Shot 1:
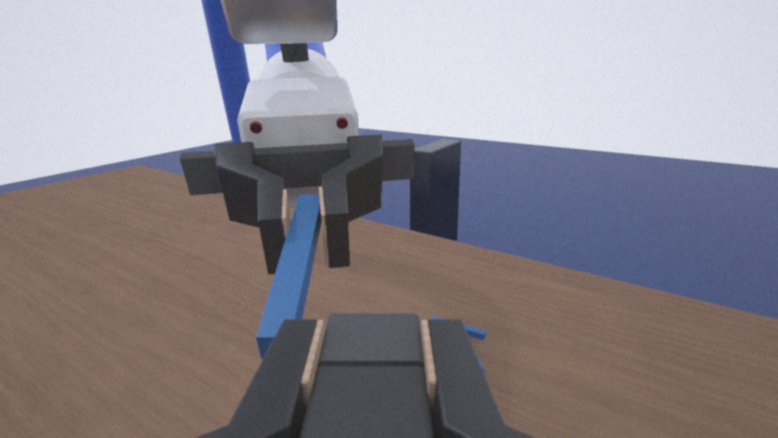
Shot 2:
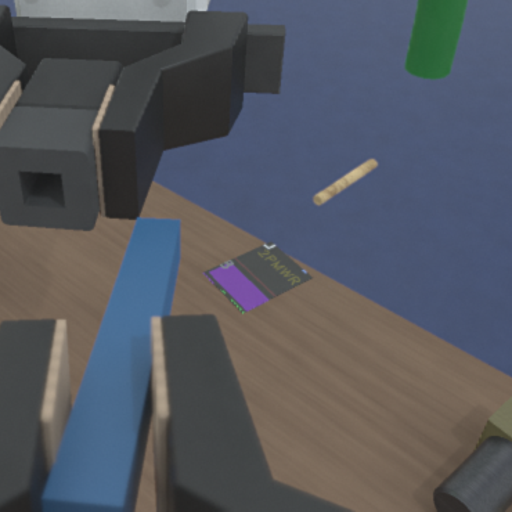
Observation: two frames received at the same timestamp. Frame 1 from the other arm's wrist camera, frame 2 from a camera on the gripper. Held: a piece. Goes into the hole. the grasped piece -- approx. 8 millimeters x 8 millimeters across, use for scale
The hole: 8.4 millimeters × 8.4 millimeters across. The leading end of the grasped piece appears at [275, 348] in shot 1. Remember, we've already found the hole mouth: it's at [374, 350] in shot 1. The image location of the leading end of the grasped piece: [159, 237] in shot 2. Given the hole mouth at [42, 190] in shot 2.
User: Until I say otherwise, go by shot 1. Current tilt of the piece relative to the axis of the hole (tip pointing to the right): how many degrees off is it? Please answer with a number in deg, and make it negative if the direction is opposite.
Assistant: 4
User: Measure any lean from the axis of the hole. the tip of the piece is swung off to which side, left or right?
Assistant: right
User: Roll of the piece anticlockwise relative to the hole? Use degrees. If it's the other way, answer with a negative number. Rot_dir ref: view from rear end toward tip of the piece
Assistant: 1
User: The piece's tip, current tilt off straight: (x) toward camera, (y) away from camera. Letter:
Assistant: y
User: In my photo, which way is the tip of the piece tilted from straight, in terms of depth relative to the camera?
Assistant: Away from the camera
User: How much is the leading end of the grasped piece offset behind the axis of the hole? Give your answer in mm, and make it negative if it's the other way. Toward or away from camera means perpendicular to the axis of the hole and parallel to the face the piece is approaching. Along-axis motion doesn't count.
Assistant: 9.8
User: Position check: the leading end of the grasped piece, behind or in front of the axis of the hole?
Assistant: behind
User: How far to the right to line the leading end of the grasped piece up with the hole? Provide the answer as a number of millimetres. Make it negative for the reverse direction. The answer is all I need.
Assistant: 21.9
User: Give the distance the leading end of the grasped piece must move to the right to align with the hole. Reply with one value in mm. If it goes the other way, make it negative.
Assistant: 21.9
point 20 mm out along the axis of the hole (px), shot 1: [376, 301]
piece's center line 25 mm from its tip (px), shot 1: [293, 276]
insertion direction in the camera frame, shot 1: [0.00, 0.36, -0.93]
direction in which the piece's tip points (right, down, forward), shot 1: [0.02, 0.57, -0.82]
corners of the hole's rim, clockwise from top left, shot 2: [18, 171], [61, 173], [65, 208], [24, 205]
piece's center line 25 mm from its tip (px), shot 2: [139, 314]
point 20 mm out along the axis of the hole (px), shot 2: [10, 261]
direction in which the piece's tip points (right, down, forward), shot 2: [0.13, -0.36, 0.92]
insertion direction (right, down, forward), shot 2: [0.14, -0.57, 0.81]
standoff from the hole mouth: 6.4 mm
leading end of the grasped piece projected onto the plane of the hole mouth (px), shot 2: [163, 216]
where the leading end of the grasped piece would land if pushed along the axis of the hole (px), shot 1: [268, 367]
